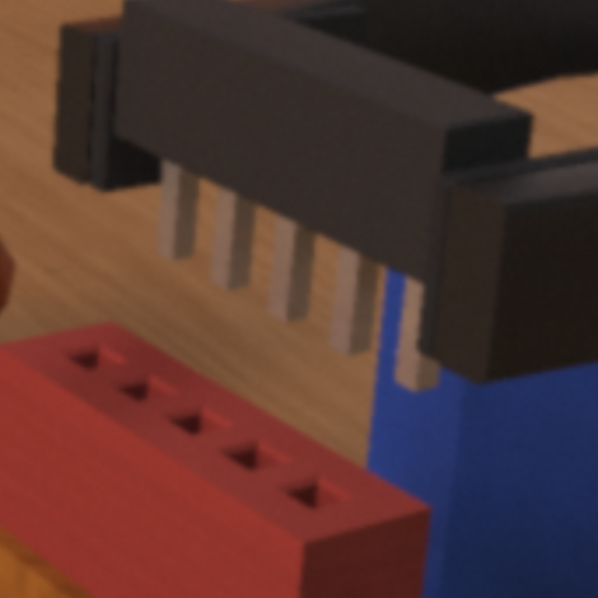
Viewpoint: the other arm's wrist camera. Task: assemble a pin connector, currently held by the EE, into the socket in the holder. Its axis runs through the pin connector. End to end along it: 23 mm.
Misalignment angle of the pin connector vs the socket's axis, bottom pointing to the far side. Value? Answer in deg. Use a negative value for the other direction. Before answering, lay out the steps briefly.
Bottom at (287, 315)
20 mm back along its center line: (310, 87)
If it were straight, that would be at (308, 86)
The difference has a component of 0.5 px to the near side
At about 3.22 px/mm, that's 0.5 / 3.22 = 0.2 mm
Its back end leans asin(0.2 / 20) = 1° that way, so its bottom points to the far side
Answer: +1

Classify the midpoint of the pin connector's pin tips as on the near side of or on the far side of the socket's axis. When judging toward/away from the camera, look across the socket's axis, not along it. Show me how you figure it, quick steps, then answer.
Bottom at (287, 315), socket at (197, 420)
Gap along the axis ≈ 11.0 mm
Pushed straight in, it lands at (277, 434)
Its miss has a component of 6.9 px to the near side
Scale that way ≈ 4.67 px/mm
Offset = 6.9 / 4.67 = 1.5 mm
Answer: Near side

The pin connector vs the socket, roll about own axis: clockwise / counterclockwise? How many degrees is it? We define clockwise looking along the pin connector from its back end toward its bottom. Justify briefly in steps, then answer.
Across its bottom, its midline runs from (276, 317) to (298, 312)
Matched to the socket, that would run from (276, 317) to (298, 312)
So it's rolled about 0°
Answer: 0°
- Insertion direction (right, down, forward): [-0.05, 0.95, 0.32]
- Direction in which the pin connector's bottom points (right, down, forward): [-0.06, 0.94, 0.33]
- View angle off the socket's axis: 66°
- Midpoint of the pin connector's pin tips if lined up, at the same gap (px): (206, 301)
